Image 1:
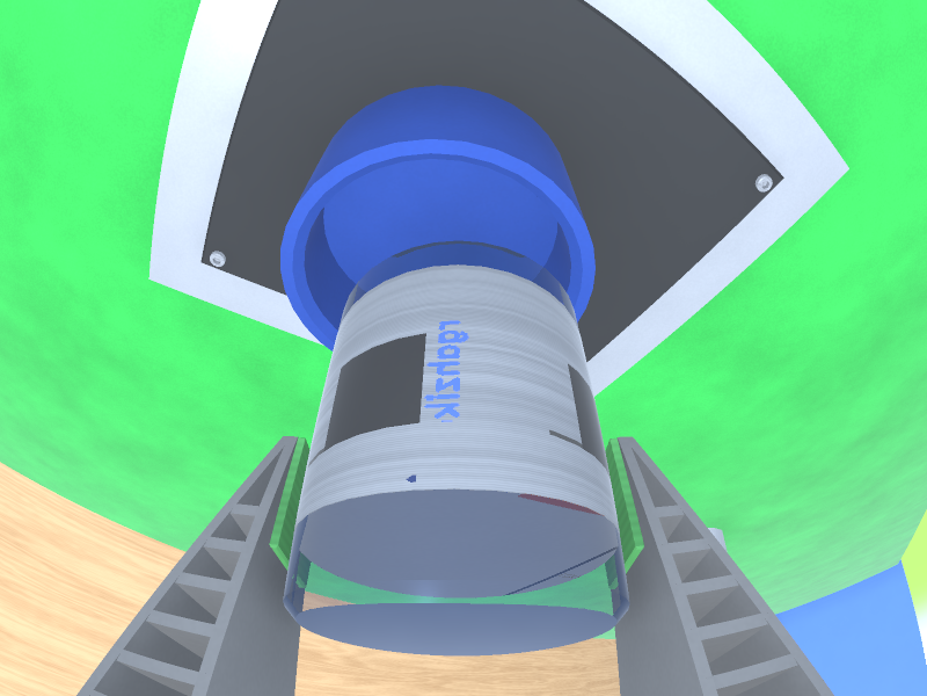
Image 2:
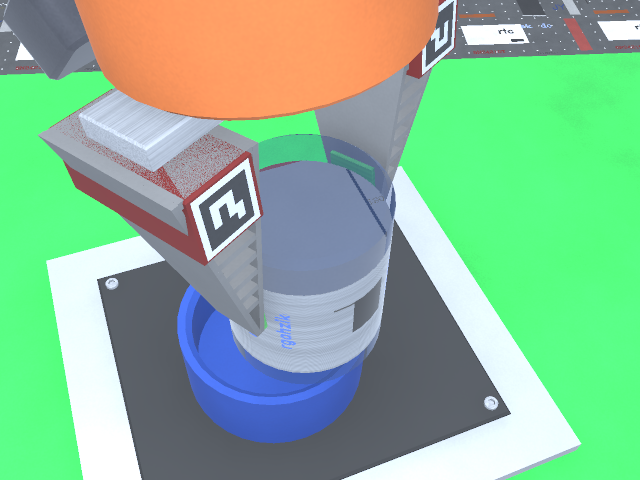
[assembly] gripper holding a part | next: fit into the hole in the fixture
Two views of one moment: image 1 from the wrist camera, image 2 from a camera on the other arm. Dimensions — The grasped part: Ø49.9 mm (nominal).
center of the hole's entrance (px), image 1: [436, 287]
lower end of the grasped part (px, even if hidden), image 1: [459, 332]
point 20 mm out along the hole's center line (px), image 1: [431, 363]
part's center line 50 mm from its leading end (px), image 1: [456, 562]
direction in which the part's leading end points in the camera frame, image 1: [0.00, -0.72, 0.69]
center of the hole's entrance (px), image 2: [273, 316]
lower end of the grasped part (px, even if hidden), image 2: [305, 319]
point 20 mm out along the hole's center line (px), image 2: [271, 282]
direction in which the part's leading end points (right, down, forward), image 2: [0.00, 0.64, 0.77]
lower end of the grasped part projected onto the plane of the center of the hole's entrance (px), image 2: [305, 324]
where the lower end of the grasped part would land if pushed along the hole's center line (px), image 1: [459, 323]
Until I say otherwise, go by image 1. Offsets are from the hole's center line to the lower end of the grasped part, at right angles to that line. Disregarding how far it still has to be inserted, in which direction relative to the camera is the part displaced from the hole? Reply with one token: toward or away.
away
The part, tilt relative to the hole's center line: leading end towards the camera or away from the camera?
away
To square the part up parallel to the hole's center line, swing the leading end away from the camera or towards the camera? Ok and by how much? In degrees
towards, 2 degrees
